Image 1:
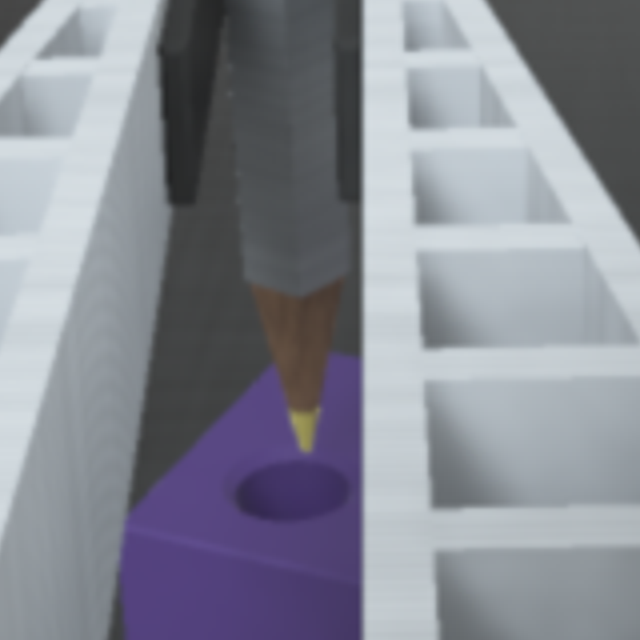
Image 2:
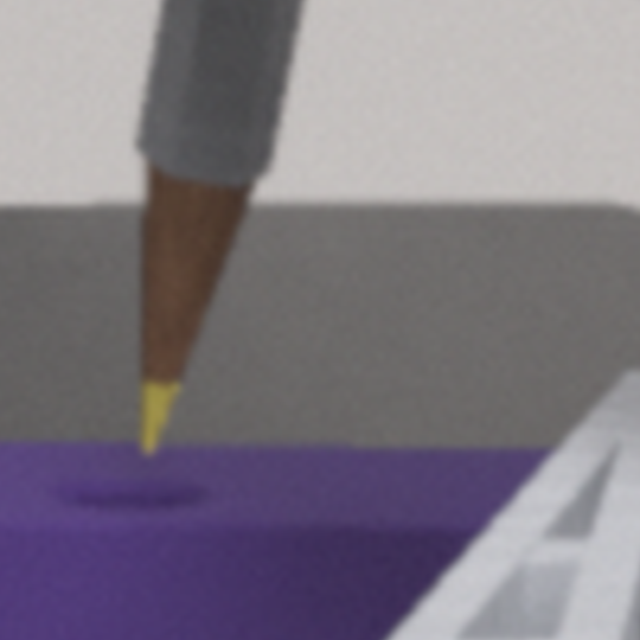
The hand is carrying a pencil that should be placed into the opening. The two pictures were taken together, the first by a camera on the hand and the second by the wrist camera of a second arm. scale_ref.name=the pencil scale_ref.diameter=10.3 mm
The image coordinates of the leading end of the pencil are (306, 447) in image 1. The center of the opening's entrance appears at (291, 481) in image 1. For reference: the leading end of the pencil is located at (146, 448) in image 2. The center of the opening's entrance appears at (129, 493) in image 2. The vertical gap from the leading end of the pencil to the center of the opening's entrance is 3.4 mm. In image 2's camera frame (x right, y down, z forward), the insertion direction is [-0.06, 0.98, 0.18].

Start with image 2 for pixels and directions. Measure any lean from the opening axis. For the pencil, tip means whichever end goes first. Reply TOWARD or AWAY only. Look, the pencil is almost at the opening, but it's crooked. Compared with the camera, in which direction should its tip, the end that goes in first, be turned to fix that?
TOWARD

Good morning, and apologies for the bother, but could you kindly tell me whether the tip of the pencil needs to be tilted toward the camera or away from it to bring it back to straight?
Toward

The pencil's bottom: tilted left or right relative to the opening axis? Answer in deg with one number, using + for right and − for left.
-9

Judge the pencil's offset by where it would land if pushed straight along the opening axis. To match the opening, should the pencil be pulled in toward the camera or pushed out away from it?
Pulled in

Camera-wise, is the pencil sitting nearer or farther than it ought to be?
farther
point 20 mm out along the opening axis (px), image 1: (278, 288)
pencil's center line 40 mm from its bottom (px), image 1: (287, 114)
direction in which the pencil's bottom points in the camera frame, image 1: [0.03, 0.80, 0.60]
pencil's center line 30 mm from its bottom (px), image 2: (216, 91)
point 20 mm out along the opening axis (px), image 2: (133, 238)
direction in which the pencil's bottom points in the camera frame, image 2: [-0.26, 0.89, 0.38]
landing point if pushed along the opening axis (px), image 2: (145, 491)
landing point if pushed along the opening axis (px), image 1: (308, 479)
